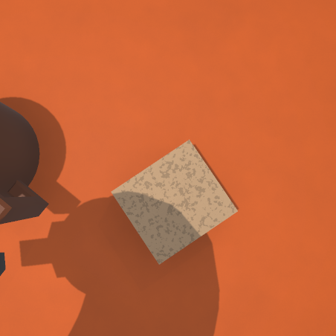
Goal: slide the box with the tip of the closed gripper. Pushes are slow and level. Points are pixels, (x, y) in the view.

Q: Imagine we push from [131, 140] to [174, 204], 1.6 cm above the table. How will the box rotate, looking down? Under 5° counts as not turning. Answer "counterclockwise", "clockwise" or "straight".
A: straight
